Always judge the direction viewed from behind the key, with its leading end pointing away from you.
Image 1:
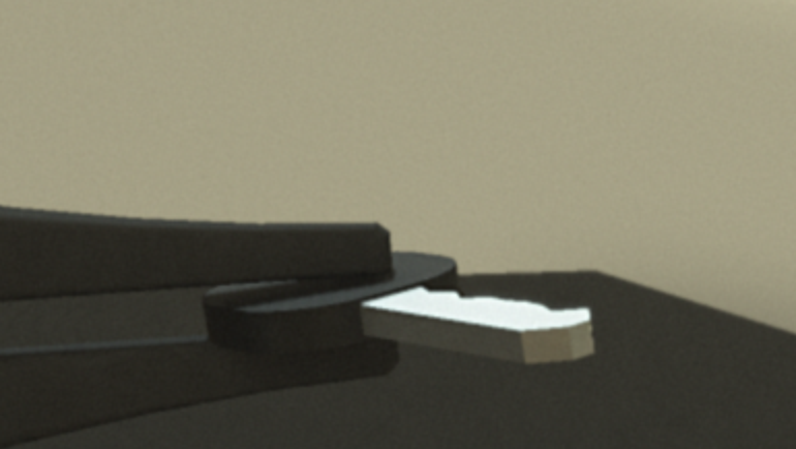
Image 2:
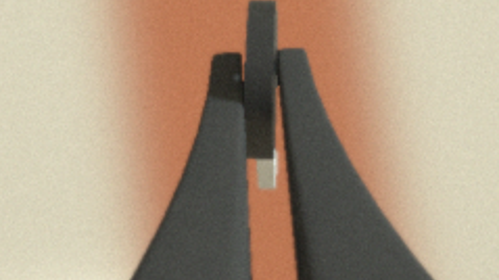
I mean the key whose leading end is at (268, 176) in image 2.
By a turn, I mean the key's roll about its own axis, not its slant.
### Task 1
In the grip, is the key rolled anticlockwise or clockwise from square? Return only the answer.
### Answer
clockwise
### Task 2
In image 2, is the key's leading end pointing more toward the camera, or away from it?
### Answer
away
